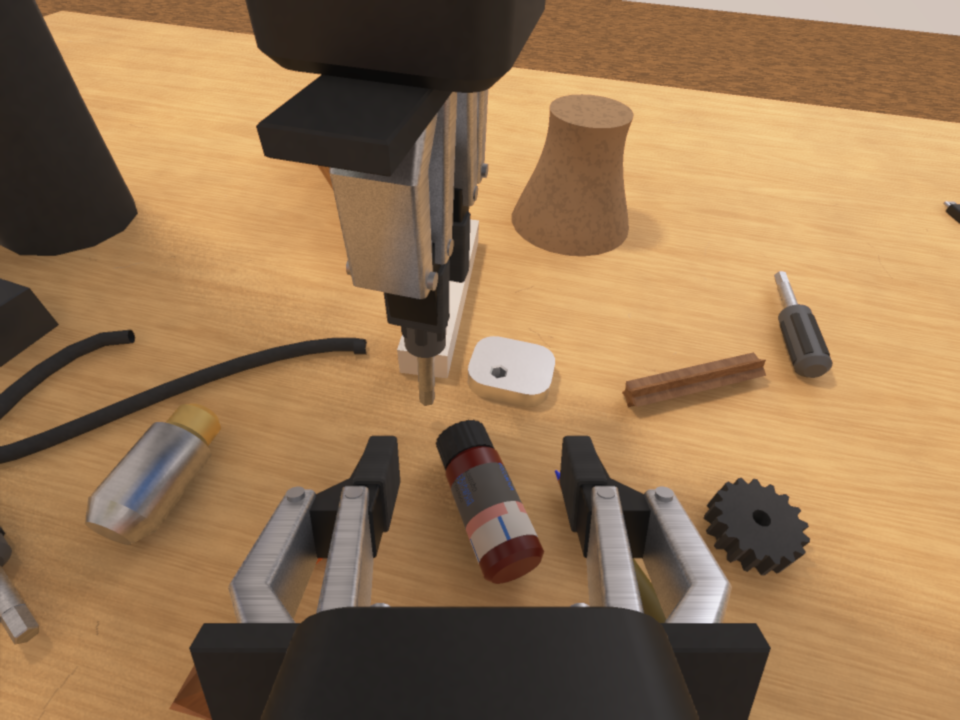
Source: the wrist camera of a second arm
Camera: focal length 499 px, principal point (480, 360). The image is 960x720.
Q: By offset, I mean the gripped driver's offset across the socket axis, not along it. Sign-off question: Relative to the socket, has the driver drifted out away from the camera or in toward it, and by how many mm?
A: In toward the camera, 20.6 mm
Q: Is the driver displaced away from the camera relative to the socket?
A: No
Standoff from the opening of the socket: 3.5 mm
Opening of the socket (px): (498, 371)
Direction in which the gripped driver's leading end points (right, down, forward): [-0.06, 0.68, 0.74]
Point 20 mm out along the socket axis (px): (501, 340)
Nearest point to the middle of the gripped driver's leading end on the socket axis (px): (499, 366)
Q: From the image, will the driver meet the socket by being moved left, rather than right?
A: No
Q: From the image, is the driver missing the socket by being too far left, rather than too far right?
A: Yes
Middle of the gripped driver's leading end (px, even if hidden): (427, 400)
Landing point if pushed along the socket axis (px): (427, 405)
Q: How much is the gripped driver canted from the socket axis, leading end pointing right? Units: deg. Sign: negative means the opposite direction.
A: -1.1
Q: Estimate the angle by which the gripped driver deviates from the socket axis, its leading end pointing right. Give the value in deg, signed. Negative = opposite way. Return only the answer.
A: -1.1
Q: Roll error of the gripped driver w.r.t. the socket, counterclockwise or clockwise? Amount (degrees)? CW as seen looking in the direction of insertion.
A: 1.2° counterclockwise
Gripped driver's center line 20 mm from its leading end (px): (426, 369)
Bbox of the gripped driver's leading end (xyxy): [420, 395, 433, 405]
